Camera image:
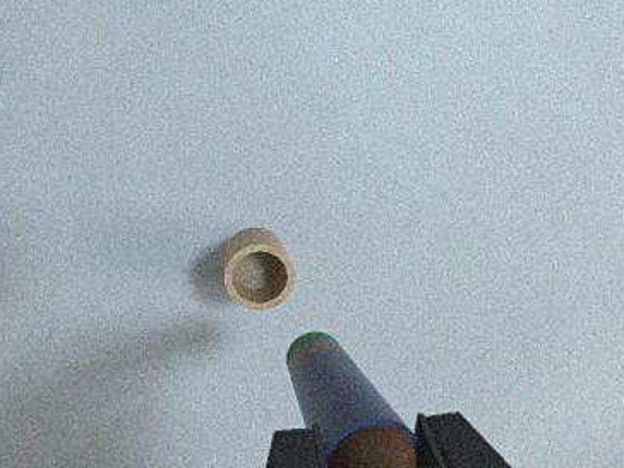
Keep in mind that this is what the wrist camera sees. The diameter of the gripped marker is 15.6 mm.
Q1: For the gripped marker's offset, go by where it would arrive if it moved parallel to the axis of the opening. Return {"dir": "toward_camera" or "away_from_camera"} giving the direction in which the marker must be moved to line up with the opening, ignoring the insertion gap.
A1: {"dir": "toward_camera"}
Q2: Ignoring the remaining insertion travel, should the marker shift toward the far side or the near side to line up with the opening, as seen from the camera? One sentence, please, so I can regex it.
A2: It should shift toward the near side.
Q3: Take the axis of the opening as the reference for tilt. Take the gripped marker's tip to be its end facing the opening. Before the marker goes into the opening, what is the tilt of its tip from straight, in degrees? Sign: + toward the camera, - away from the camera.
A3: -9°
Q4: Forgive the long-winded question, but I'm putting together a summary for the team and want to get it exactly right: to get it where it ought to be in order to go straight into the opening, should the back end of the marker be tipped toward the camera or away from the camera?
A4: Away
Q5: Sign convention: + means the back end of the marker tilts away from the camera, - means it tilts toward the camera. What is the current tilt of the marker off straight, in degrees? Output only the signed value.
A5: -9
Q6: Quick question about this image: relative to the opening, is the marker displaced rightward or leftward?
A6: It's displaced rightward.
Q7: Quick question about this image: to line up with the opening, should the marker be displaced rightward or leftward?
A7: It should be displaced leftward.
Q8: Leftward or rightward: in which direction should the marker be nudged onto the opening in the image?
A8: Leftward
